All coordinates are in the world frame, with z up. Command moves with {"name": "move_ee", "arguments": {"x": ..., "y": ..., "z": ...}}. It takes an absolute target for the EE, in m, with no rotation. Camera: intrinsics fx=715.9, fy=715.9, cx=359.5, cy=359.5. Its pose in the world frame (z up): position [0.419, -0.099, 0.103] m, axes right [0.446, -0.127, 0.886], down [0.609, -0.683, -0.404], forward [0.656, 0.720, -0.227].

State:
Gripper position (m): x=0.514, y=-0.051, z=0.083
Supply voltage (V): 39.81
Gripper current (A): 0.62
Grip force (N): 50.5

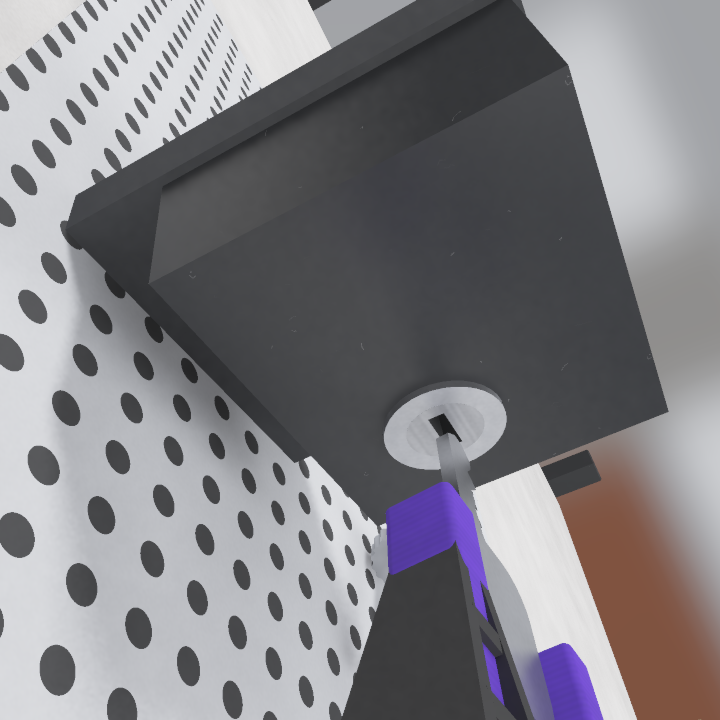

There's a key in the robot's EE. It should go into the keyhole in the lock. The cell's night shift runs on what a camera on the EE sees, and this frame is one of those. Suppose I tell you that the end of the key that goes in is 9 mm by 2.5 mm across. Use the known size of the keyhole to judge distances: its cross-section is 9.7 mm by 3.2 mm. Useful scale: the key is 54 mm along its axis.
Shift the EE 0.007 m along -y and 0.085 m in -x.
{"name": "move_ee", "arguments": {"x": 0.429, "y": -0.058, "z": 0.083}}
